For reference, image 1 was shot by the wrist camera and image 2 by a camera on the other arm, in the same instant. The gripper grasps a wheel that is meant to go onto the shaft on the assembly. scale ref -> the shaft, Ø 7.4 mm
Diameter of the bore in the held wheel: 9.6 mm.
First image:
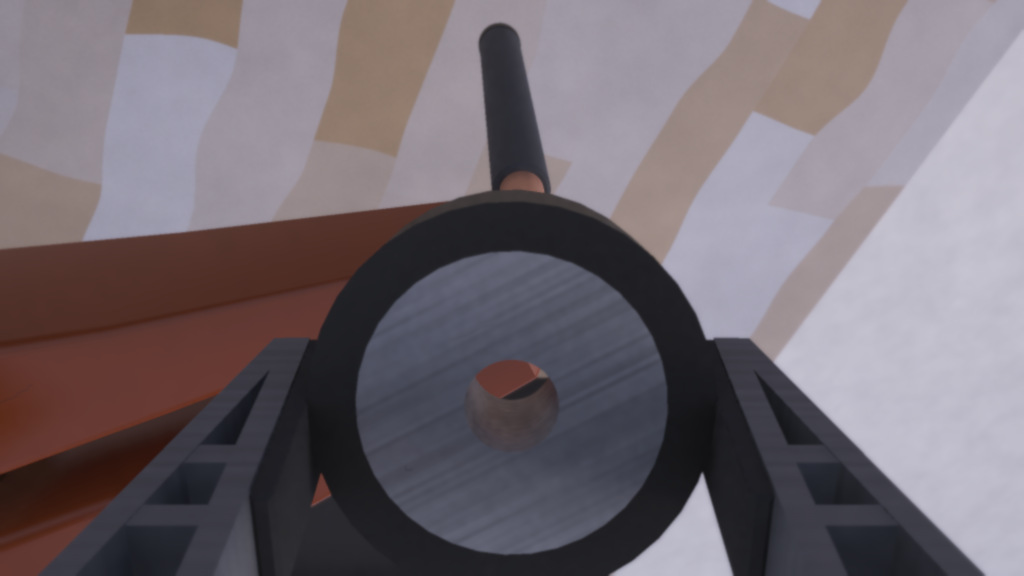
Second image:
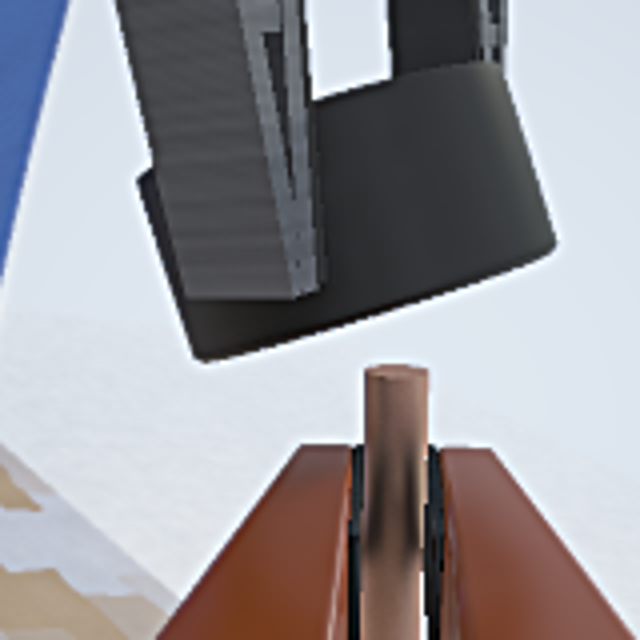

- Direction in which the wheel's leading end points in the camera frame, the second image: [0.30, 0.94, 0.16]
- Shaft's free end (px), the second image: [397, 370]
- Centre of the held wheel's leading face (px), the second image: [376, 305]
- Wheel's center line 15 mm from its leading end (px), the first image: [511, 392]
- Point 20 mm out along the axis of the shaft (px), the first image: [556, 422]
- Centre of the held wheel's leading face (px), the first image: [511, 361]
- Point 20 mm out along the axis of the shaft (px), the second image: [400, 194]
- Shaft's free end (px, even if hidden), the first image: [542, 331]
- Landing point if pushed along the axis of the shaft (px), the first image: [508, 327]
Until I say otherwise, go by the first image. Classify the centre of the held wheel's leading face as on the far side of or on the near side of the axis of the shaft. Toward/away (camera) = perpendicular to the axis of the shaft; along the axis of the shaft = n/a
Near side
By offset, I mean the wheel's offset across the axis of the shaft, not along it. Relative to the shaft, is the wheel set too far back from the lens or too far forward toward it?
Too far forward toward the lens, 1.1 mm.
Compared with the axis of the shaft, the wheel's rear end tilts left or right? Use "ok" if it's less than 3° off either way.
ok
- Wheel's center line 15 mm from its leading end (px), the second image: [335, 174]
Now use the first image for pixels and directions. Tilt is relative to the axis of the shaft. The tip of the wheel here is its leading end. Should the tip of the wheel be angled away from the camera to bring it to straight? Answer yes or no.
no
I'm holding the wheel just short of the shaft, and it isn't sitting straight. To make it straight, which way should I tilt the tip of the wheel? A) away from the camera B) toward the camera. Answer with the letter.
B
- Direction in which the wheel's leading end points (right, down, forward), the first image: [0.00, -0.15, 0.99]
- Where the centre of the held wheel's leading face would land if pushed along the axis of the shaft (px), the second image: [375, 377]
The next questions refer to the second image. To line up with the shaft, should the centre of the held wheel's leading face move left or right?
Right
